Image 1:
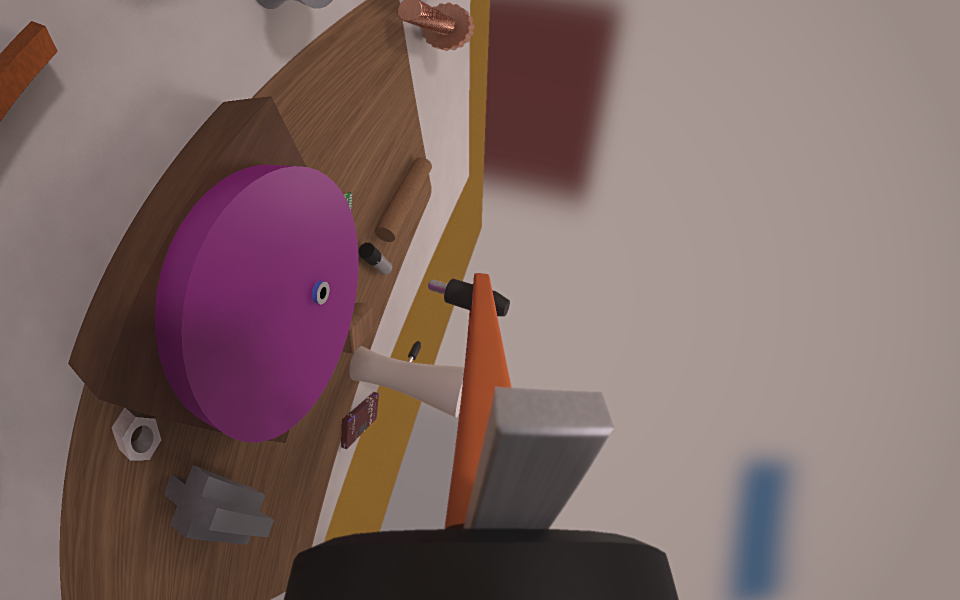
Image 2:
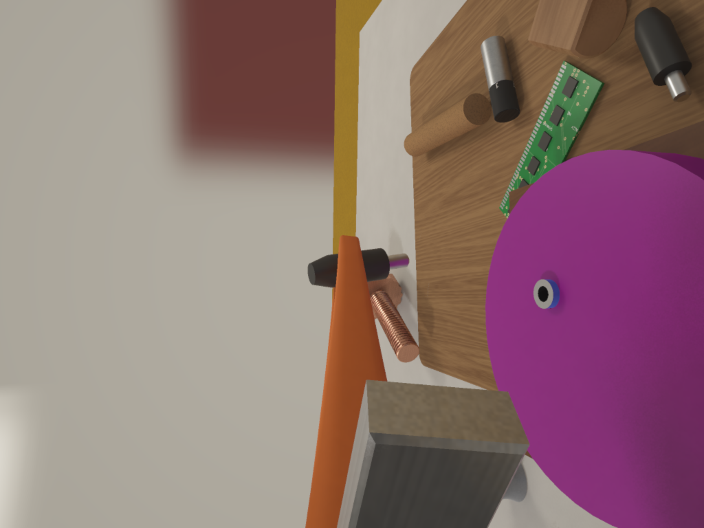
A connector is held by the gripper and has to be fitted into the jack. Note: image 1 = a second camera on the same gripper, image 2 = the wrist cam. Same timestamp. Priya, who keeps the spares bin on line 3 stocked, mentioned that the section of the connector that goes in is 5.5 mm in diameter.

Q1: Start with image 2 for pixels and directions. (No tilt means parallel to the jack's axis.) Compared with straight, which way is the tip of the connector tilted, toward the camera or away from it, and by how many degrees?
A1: Away from the camera, 8.8°
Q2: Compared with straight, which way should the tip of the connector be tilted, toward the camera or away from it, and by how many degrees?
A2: Toward the camera, 8.8°
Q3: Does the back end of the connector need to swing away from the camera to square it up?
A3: Yes
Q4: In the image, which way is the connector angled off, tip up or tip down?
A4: Tip up
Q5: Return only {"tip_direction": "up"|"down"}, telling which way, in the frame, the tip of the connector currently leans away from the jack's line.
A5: {"tip_direction": "up"}
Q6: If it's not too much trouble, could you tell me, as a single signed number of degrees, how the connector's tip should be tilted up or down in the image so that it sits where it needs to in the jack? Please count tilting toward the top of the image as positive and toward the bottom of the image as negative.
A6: -7.3°
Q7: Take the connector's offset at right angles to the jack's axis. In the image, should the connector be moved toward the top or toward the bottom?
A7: Bottom
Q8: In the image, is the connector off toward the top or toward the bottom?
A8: Top
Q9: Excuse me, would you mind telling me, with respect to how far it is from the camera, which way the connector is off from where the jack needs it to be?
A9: Too far from the camera
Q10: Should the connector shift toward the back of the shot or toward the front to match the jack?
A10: Toward the front
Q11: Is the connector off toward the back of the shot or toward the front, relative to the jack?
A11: Toward the back
